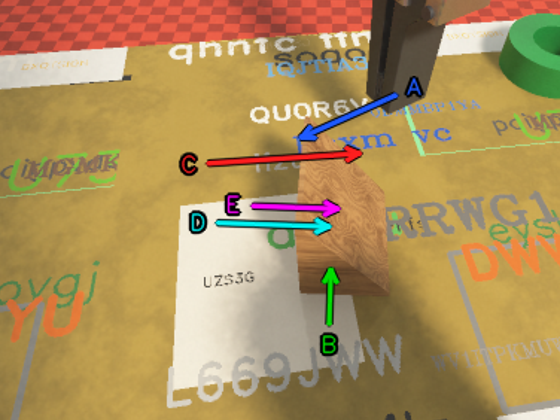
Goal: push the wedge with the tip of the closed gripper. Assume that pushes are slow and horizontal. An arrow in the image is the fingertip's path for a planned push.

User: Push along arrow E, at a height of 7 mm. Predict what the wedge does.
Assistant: It slides, and turns clockwise by about 45° (seen from above).
